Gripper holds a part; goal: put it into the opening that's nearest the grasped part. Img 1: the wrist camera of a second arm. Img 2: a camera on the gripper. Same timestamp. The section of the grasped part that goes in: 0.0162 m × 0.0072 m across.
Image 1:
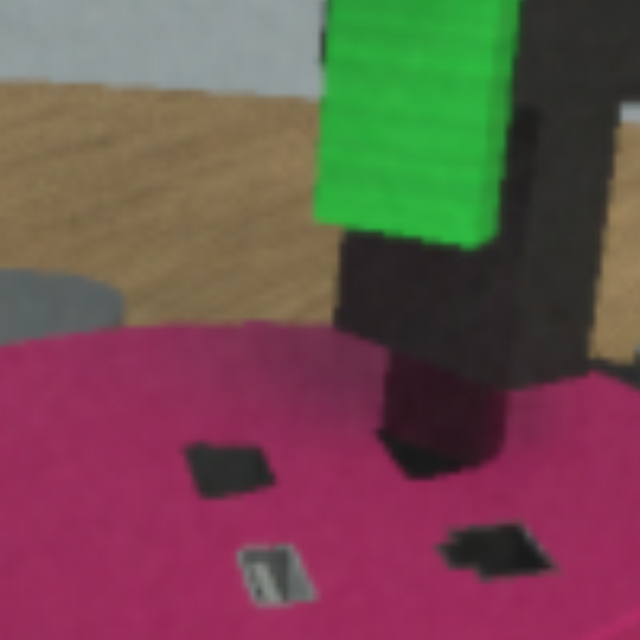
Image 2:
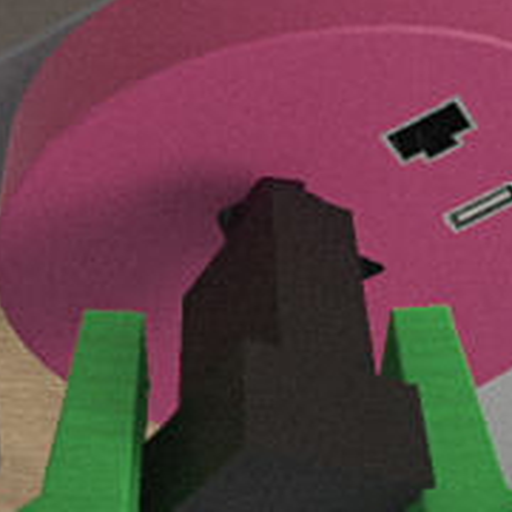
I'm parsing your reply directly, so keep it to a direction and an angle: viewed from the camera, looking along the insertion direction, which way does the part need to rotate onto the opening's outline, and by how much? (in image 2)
clockwise 30°

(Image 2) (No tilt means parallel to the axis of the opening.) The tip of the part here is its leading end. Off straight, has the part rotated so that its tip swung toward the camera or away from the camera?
Away from the camera

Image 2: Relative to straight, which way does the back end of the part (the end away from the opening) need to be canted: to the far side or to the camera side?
Far side

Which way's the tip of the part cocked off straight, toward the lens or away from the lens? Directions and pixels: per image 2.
Away

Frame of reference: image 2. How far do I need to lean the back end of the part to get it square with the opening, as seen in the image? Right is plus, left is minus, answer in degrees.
3°

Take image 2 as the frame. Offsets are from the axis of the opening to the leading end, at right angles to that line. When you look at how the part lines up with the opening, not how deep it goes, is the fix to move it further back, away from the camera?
Yes
